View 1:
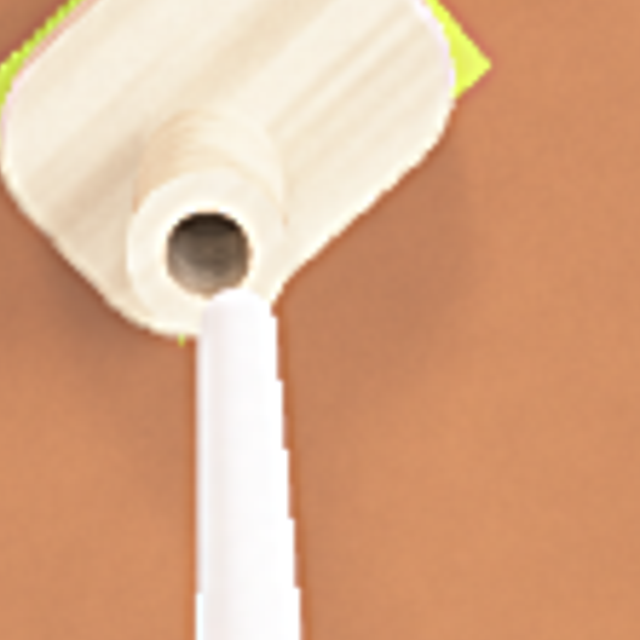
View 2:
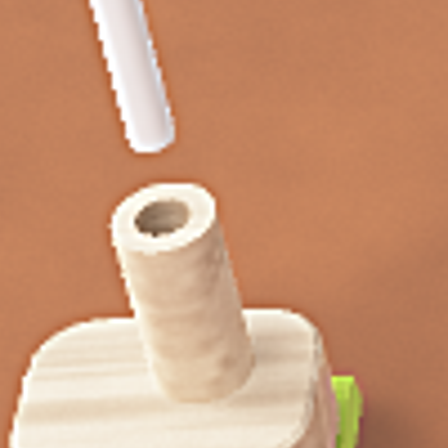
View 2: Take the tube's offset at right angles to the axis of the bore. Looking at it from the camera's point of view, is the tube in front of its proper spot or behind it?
behind
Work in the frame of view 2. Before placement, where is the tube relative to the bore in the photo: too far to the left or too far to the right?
It's too far to the right.
